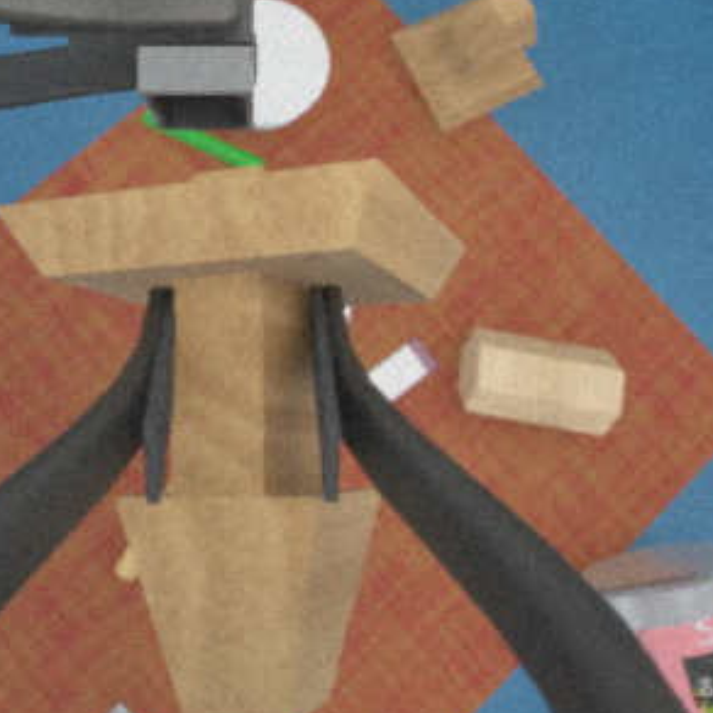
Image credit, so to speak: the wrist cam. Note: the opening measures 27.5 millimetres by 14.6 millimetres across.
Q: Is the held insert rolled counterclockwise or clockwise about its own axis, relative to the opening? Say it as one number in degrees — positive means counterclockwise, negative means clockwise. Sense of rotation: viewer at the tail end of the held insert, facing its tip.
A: 22
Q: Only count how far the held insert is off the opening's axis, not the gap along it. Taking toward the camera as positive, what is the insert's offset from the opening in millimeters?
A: 16.9 mm
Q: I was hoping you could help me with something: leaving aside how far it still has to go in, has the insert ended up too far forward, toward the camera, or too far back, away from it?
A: forward
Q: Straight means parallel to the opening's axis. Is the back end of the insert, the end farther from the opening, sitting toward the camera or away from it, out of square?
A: Toward the camera
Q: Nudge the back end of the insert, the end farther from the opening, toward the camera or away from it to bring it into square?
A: Away from it
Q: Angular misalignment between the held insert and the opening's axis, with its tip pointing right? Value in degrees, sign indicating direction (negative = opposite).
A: 0
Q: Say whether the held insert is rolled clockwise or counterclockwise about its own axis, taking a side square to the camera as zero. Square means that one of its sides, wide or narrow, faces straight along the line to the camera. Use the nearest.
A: Counterclockwise
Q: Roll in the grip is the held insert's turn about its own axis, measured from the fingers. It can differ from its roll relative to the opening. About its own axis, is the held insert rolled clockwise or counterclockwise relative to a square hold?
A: Counterclockwise
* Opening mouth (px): (201,113)
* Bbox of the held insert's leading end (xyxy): [192, 165, 310, 208]
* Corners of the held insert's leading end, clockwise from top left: (192,174), (258,165), (310,202), (251,208)
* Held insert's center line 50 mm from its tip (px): (257,524)
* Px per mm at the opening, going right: 5.6
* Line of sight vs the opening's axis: 78°
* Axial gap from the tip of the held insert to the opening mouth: 15.8 mm
